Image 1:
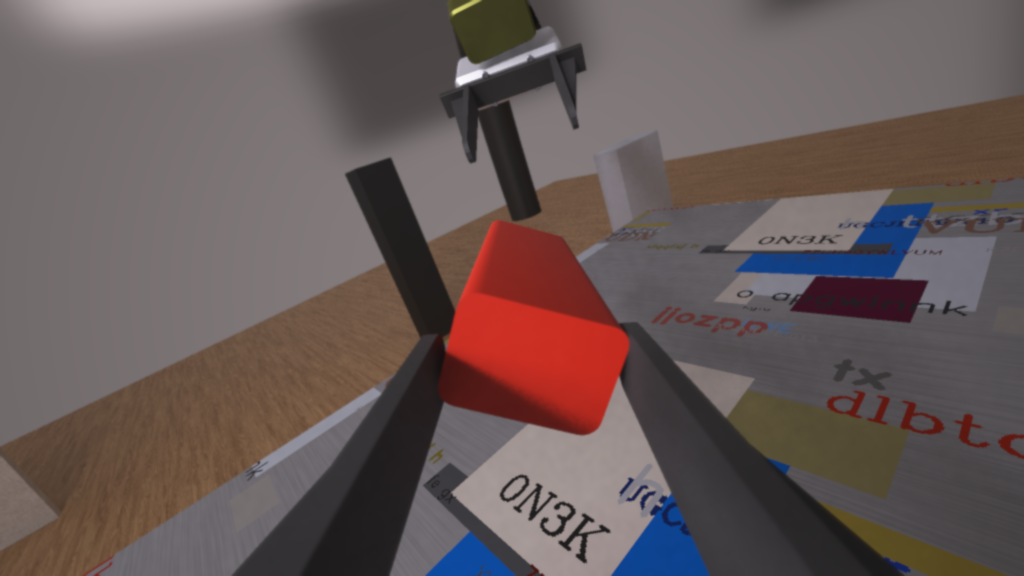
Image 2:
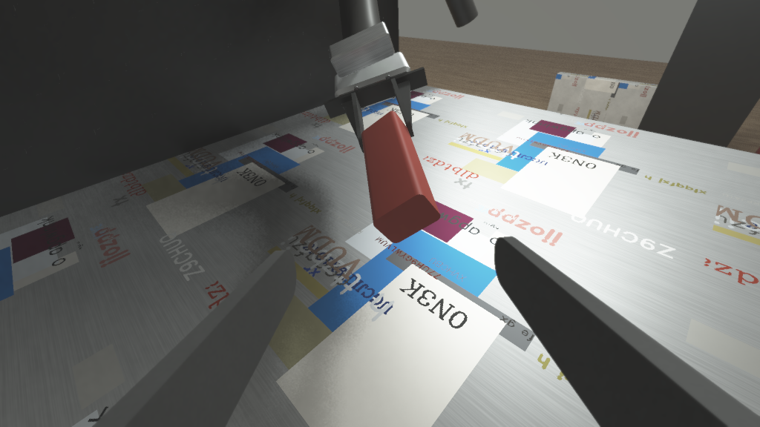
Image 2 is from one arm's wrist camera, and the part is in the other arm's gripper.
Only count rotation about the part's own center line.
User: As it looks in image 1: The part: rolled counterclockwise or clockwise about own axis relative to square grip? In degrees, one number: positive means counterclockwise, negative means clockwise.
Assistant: -19
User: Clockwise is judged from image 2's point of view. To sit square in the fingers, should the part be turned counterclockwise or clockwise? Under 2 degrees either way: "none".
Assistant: clockwise
